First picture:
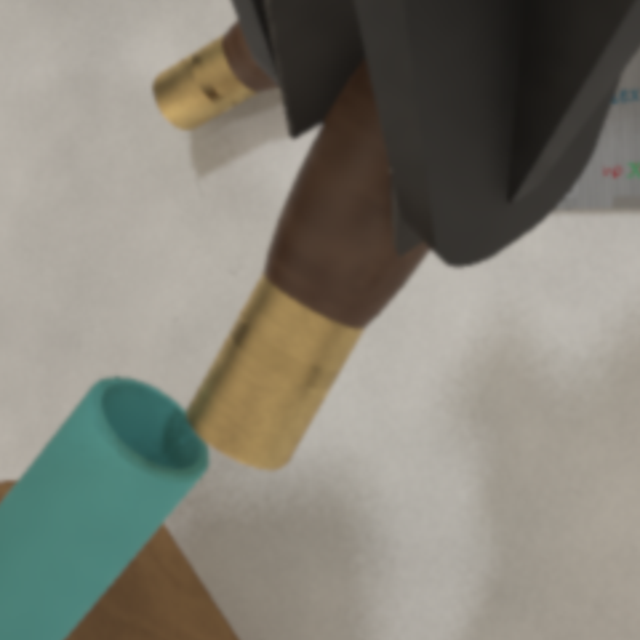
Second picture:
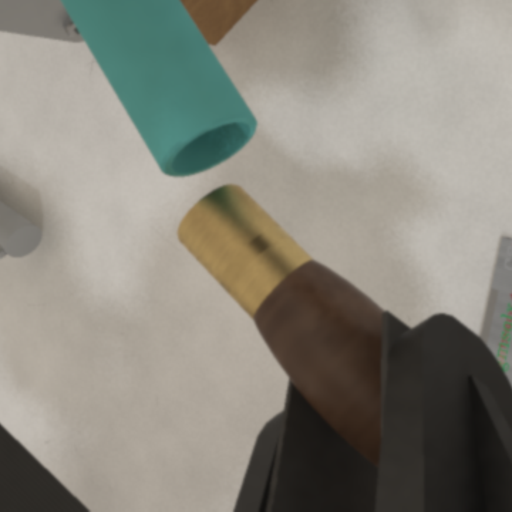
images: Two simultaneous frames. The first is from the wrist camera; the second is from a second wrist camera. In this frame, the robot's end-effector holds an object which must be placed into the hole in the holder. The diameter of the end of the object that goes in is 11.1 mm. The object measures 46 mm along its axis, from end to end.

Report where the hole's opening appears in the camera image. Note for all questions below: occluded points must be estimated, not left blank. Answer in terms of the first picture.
x=152, y=424

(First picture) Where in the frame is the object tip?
x=236, y=438

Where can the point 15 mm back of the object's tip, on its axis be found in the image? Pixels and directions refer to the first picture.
x=311, y=304

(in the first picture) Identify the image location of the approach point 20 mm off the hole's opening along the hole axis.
x=272, y=277

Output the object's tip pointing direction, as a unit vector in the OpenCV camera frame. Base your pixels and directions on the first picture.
[-0.49, 0.86, 0.10]

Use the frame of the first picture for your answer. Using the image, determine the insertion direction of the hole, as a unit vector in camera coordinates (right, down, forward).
[-0.63, 0.74, 0.25]

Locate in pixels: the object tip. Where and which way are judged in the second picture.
x=209, y=211

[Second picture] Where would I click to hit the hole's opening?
x=212, y=148

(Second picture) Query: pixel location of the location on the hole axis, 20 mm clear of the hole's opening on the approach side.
x=290, y=274

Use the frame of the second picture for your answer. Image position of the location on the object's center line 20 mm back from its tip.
x=307, y=313

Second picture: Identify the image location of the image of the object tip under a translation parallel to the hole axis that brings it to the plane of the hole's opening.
x=189, y=178

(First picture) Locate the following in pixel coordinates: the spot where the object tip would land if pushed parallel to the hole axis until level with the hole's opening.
x=201, y=479

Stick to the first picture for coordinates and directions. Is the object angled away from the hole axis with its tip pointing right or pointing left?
right

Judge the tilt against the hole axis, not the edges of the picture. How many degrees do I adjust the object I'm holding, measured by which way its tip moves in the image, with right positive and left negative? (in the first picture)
-10°

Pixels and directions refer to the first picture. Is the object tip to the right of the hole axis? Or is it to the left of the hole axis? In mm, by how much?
7 mm right

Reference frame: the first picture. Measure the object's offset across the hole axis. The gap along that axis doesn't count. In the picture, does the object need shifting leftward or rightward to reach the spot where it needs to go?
It needs shifting leftward.

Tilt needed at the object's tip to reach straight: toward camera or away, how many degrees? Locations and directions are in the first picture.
Away, 9°

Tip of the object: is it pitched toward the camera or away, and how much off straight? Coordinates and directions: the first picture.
Toward, 9°

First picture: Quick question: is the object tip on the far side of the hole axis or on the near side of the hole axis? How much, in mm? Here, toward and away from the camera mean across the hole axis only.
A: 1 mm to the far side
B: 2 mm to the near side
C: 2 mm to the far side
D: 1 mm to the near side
B

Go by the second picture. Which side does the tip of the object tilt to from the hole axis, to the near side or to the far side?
far side
